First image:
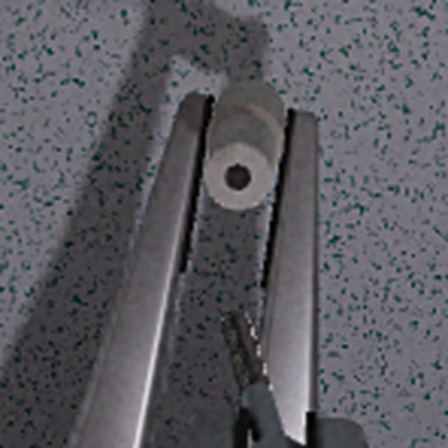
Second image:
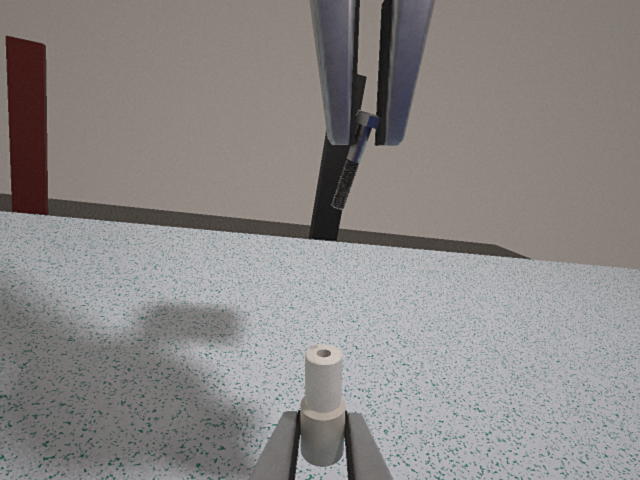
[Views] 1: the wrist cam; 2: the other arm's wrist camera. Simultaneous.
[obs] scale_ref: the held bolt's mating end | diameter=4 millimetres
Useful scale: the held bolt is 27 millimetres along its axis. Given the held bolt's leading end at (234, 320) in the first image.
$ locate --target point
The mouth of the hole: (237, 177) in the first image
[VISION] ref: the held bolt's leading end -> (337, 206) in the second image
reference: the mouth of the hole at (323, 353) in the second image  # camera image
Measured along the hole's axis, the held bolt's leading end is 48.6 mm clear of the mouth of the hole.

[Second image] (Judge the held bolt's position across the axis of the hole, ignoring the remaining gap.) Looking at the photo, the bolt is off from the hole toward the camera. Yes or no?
Yes
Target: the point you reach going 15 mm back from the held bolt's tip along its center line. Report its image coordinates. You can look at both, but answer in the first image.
(258, 401)
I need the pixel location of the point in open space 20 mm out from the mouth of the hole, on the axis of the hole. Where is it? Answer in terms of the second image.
(324, 296)
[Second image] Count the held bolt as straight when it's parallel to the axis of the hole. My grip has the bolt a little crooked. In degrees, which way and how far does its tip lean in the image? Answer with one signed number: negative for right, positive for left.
17°
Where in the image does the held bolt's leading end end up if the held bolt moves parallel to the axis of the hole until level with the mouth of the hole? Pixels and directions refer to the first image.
(254, 188)
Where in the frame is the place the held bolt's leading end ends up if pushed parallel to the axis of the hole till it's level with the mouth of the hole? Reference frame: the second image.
(333, 356)
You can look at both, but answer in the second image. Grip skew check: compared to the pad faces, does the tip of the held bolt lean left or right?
Left
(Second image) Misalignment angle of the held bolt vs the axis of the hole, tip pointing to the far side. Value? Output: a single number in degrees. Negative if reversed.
9
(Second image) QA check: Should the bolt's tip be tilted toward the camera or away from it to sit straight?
The tip should be tilted 9° toward the camera.
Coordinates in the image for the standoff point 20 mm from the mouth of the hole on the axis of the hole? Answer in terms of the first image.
(229, 221)
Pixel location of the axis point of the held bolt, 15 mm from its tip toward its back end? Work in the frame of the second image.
(354, 157)
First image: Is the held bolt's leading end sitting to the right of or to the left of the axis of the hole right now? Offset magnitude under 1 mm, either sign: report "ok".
Right
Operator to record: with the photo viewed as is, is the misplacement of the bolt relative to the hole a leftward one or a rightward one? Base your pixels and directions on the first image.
Rightward
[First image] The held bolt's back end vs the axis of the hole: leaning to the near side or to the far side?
Far side
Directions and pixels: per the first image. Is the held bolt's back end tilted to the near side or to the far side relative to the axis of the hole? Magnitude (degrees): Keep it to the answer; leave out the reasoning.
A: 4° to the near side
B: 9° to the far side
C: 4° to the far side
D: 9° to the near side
B
